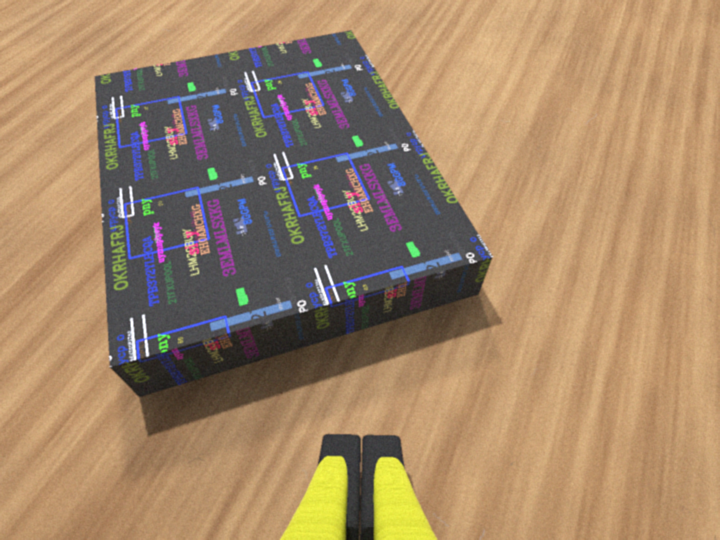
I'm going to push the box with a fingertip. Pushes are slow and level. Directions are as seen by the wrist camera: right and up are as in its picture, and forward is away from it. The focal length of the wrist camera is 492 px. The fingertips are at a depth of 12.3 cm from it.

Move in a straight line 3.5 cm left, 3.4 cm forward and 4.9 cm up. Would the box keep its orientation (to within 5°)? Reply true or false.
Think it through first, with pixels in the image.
The push goes from [361, 457] to [250, 264].
In the image, it goes mostly up.
The center of mass is at [267, 174]. Projected to the push's height, it's at [269, 180].
The push's line passes left of the center of mass.
Pushing up, left of the center of mass, turns it clockwise.
Answer: false
